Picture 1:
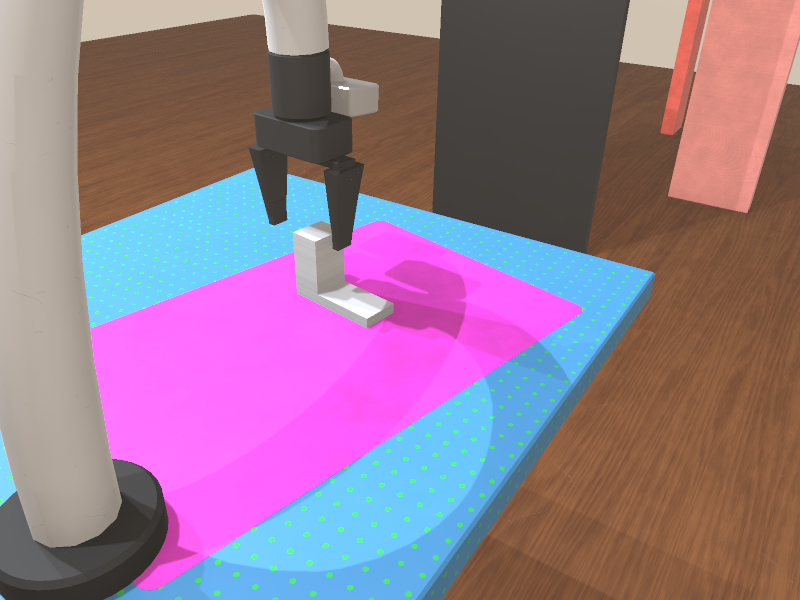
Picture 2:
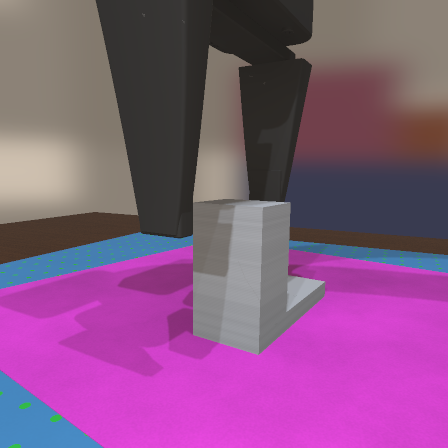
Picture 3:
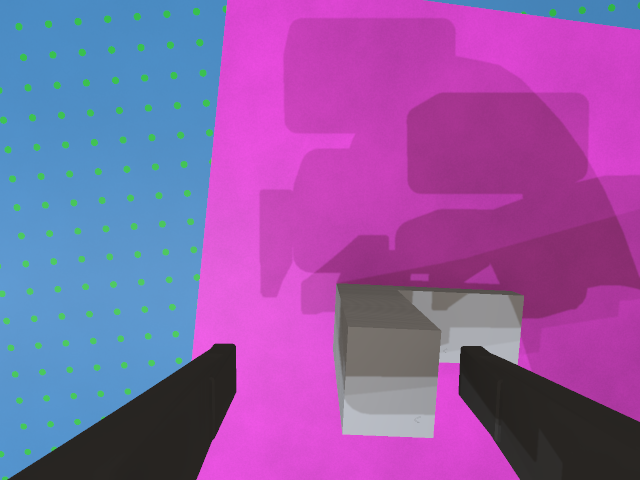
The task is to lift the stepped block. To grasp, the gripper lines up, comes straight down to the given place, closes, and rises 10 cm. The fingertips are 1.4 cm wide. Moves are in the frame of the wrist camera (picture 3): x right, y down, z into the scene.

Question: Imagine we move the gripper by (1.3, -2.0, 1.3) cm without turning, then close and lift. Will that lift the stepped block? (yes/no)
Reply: yes

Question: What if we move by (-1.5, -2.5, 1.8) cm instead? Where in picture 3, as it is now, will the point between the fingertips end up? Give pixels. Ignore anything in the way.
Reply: (302, 282)

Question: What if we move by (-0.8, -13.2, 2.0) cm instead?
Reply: (321, 3)

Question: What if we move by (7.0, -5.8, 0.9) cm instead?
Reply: (547, 192)
